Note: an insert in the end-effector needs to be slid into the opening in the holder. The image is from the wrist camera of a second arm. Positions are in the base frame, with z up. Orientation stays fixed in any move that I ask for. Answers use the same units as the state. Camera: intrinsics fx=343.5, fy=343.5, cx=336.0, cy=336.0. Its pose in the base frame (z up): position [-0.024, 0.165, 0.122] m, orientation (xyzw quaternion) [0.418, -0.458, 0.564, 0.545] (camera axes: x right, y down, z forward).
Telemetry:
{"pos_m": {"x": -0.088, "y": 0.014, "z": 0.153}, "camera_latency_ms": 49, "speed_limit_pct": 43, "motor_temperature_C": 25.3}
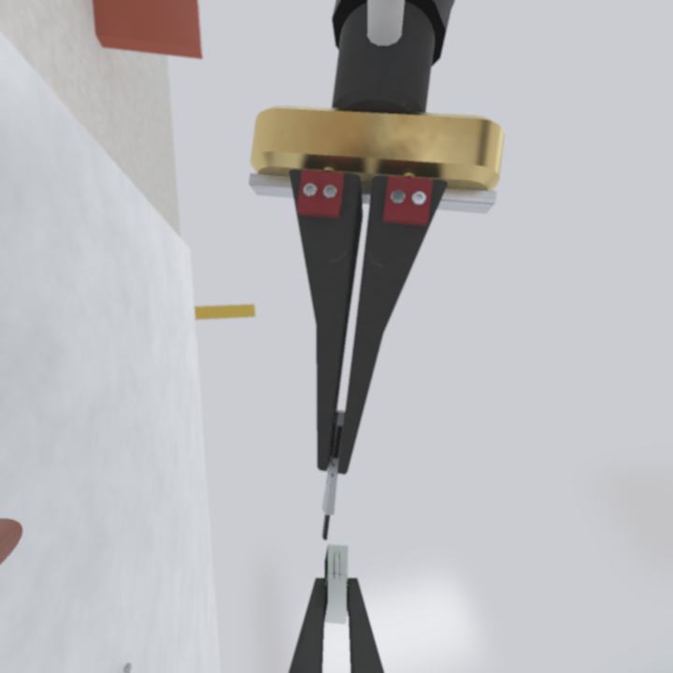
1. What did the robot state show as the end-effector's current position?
{"x": -0.088, "y": 0.014, "z": 0.153}
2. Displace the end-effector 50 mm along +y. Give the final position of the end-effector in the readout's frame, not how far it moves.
{"x": -0.088, "y": 0.064, "z": 0.153}
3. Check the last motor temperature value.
25.3 C
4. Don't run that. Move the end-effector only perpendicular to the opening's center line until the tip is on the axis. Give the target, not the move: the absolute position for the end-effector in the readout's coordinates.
{"x": -0.088, "y": 0.018, "z": 0.158}
